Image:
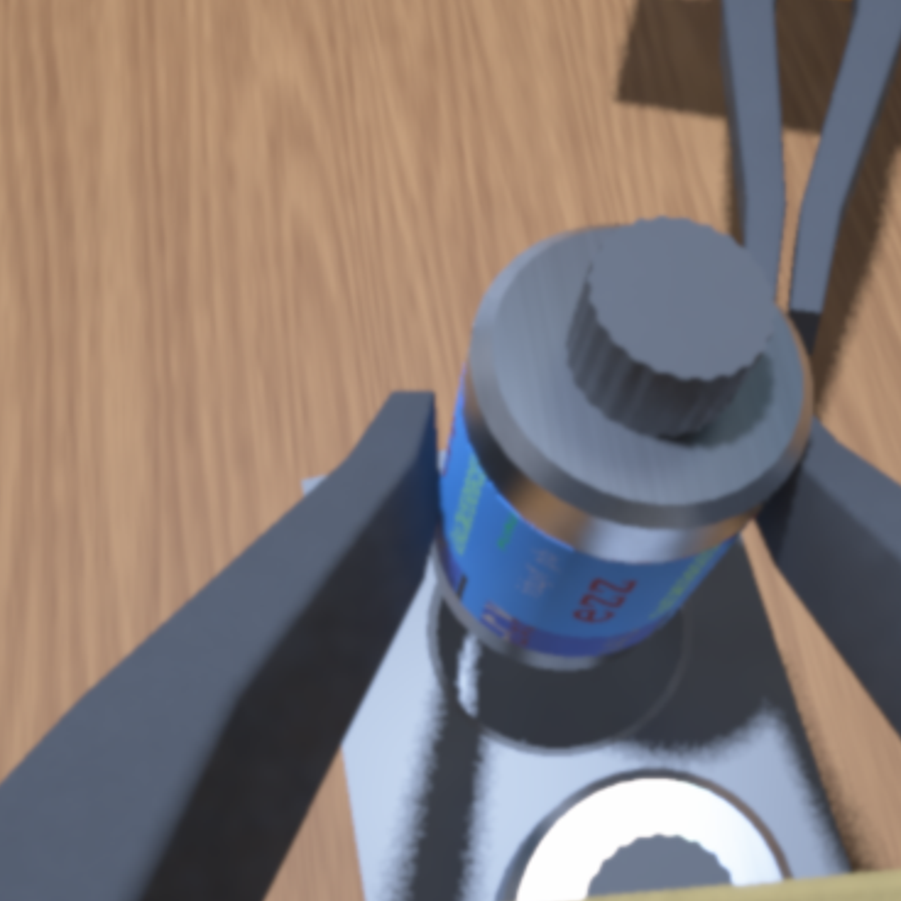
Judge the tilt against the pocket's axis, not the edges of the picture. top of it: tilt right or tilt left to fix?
left

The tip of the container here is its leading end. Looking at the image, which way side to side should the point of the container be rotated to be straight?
Right

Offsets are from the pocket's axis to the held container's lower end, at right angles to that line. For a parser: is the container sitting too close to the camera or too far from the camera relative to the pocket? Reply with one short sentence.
It is too far from the camera.

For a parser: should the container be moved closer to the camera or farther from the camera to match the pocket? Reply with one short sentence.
It should be moved closer to the camera.

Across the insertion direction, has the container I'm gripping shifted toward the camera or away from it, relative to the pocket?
It has shifted away from the camera.
